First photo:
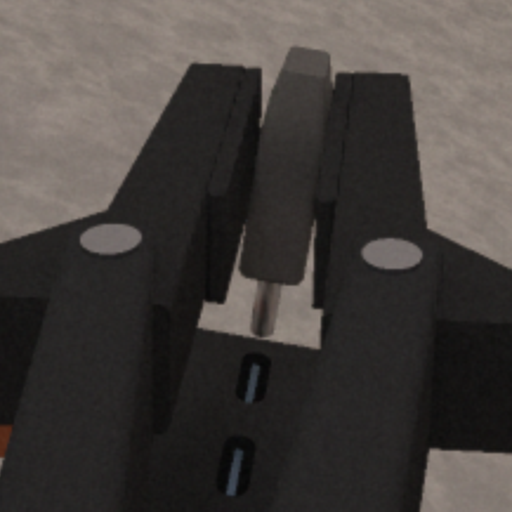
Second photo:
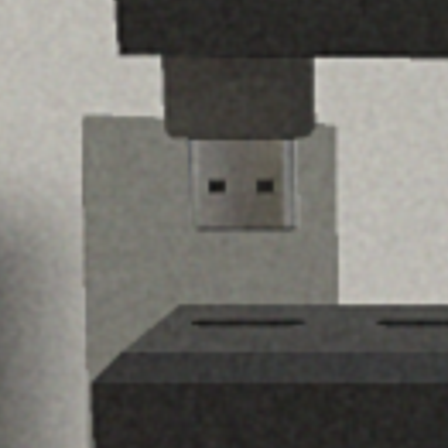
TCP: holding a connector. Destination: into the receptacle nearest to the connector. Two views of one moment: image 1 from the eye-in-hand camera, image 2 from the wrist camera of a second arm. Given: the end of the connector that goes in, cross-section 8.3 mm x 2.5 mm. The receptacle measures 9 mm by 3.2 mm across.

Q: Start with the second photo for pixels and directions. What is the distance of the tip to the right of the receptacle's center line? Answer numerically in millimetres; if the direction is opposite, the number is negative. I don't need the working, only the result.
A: 0.0
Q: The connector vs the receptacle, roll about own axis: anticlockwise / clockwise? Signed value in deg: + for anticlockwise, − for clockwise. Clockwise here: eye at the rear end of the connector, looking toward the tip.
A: 0
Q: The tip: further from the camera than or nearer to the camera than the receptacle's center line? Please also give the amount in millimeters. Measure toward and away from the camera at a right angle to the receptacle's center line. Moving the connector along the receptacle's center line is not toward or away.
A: 0.0 mm
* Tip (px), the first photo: (264, 316)
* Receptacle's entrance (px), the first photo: (253, 376)
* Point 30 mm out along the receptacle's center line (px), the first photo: (299, 117)
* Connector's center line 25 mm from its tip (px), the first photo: (301, 96)
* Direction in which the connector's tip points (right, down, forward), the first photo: [-0.17, 0.95, 0.27]
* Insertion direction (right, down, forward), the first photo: [-0.18, 0.95, 0.27]
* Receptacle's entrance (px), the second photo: (248, 322)
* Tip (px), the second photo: (245, 229)
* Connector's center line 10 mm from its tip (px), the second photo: (240, 95)
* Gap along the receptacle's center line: 7.3 mm
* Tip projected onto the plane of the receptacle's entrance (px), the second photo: (248, 322)
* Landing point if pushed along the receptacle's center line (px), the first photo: (253, 376)
